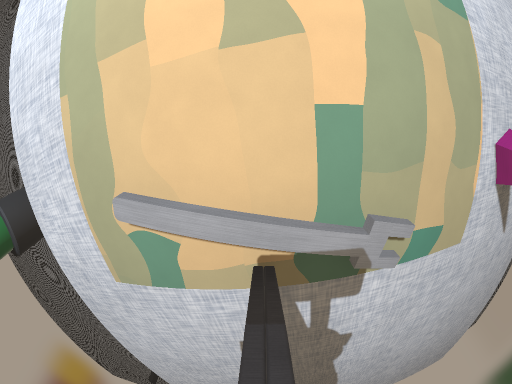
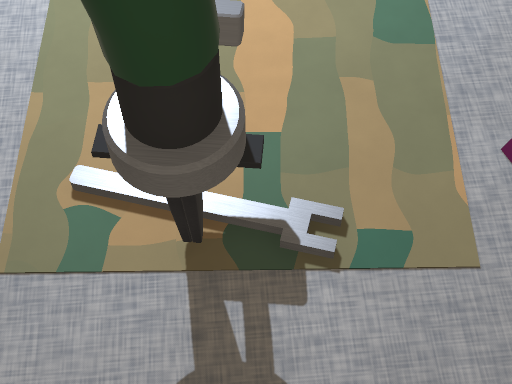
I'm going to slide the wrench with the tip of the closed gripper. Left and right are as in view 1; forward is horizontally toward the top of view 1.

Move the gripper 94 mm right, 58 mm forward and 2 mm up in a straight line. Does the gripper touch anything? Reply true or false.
true
